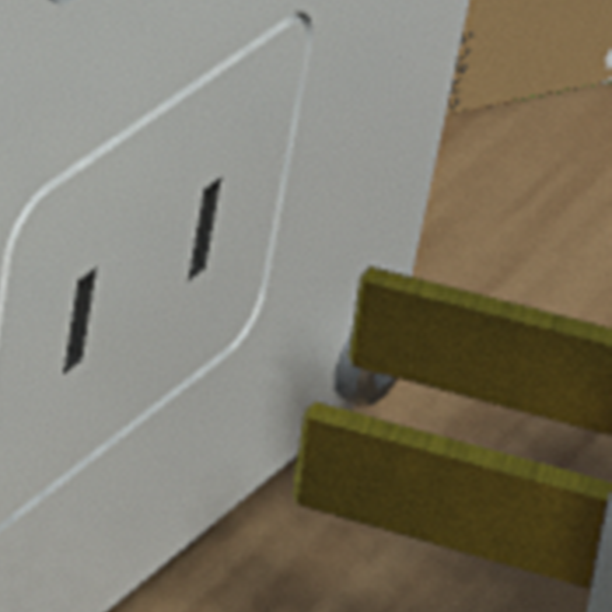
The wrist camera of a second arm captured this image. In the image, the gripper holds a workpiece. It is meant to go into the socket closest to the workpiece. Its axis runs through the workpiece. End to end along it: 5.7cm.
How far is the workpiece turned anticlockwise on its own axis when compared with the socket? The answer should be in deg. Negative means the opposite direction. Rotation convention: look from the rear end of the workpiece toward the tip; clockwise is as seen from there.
4
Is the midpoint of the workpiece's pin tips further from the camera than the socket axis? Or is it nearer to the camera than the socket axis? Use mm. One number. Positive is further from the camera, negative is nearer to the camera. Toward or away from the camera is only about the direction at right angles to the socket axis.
0.5
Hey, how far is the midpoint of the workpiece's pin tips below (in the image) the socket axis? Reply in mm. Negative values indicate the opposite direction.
0.6
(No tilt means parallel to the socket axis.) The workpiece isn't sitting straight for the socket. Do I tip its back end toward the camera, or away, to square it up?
Toward
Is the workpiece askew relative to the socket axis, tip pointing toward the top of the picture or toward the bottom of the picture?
down
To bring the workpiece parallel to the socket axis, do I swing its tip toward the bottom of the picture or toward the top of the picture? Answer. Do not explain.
up
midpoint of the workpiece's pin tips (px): (327, 381)
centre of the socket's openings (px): (143, 274)
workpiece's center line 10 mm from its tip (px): (513, 432)
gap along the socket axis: 12.1 mm
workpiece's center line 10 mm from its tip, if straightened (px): (491, 466)
